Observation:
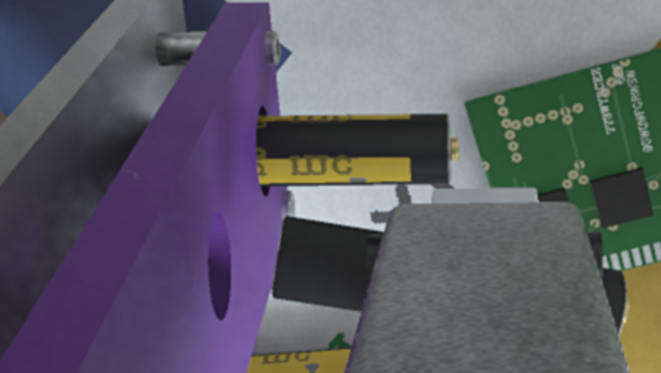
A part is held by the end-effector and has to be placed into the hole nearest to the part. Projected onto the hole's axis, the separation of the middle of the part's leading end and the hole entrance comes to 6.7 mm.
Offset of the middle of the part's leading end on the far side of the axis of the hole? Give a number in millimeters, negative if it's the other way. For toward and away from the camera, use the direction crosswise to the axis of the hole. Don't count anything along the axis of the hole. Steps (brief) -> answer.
Tip at (277, 256), hole at (220, 266)
Gap along the axis ≈ 6.7 mm
Pushed straight in, it lands at (223, 257)
Its miss has a component of 3.7 px to the far side
Scale that way ≈ 1.71 px/mm
Offset = 3.7 / 1.71 = 2.2 mm
So: 2.2
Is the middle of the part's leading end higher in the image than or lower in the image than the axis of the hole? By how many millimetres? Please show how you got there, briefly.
Tip at (277, 256), hole at (220, 266)
Gap along the axis ≈ 6.7 mm
Pushed straight in, it lands at (223, 257)
Its miss has a component of 8.9 px toward the top of the picture
Scale that way ≈ 8.09 px/mm
Offset = 8.9 / 8.09 = 1.1 mm
So: 1.1 mm higher
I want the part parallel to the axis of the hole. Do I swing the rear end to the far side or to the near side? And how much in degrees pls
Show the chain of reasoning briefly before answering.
If it were straight, the part would be seen about 81° from end-on
It's seen about 89° from end-on
Its rear end leans 89 - 81 = 8° to the far side, so its tip points to the near side
So: 8° to the near side
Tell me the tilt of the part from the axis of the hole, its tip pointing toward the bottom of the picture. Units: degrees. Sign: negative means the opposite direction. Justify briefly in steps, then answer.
Tip at (277, 256)
30 mm back along its center line: (511, 293)
If it were straight, that would be at (517, 253)
The difference has a component of 40.7 px toward the bottom of the picture
At about 7.9 px/mm, that's 40.7 / 7.9 = 5.2 mm
Its rear end leans asin(5.2 / 30) = 10° that way, so its tip points toward the top of the picture
So: -10
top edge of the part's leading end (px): (283, 216)
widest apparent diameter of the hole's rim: 109 px
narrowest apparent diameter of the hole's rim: 23 px
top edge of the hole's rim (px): (218, 211)
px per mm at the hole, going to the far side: 1.7
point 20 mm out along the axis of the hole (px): (382, 263)
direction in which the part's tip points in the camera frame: [-0.98, -0.15, -0.15]
